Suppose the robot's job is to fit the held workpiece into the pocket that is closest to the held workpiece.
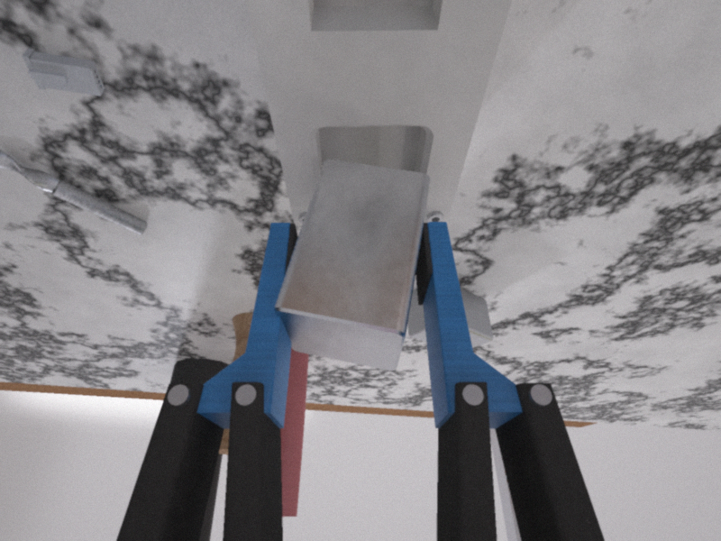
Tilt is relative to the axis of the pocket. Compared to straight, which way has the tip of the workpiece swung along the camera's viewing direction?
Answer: Toward the camera

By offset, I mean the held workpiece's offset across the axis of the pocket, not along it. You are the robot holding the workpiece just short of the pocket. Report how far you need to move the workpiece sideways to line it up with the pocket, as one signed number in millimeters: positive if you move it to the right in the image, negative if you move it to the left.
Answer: -1 mm

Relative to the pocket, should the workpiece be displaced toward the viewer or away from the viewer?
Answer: Toward the viewer

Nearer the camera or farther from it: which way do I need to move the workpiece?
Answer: Nearer the camera.

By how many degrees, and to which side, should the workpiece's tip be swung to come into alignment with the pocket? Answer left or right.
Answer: 12 degrees, left

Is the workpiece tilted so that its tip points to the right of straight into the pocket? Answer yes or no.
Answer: yes
